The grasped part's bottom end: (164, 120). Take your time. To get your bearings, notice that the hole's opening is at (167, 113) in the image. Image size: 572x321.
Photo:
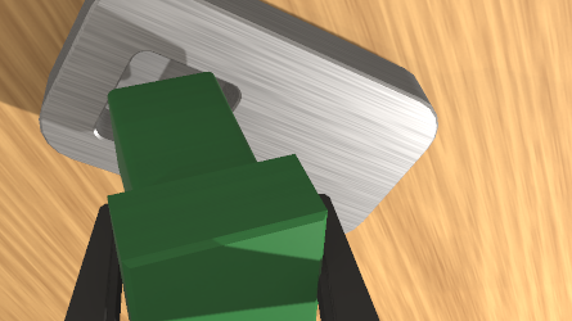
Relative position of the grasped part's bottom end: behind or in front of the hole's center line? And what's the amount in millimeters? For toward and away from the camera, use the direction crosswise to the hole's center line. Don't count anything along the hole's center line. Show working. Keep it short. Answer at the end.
Tip at (164, 120), hole at (167, 113)
Gap along the axis ≈ 6.7 mm
Pushed straight in, it lands at (164, 103)
Its miss has a component of 9.5 px toward the viewer
Scale that way ≈ 3.36 px/mm
Offset = 9.5 / 3.36 = 2.8 mm
Answer: in front, 2.8 mm
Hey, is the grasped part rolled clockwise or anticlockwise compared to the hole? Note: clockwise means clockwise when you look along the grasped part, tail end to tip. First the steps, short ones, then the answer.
Across its tip, its midline runs from (115, 130) to (212, 111)
Matched to the hole, that would run from (119, 109) to (206, 131)
So it's rolled about 30° anticlockwise
Answer: anticlockwise
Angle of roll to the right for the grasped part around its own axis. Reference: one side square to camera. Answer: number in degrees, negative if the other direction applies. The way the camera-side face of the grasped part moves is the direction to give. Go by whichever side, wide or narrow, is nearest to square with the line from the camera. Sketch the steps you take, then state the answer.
Across its tip, its midline runs from (115, 130) to (212, 111)
Square to the camera, that would run from (117, 138) to (211, 104)
So it's rolled about 11° to the right
Answer: 11
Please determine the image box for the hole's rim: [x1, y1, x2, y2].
[90, 47, 244, 170]
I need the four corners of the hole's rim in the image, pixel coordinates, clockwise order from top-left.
(138, 47), (244, 91), (191, 170), (90, 135)
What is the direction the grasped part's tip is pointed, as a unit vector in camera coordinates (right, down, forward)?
[-0.29, -0.57, 0.77]
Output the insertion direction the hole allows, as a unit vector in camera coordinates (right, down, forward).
[-0.09, -0.57, 0.82]
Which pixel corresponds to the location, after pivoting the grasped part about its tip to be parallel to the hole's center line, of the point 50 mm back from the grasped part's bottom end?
(168, 299)
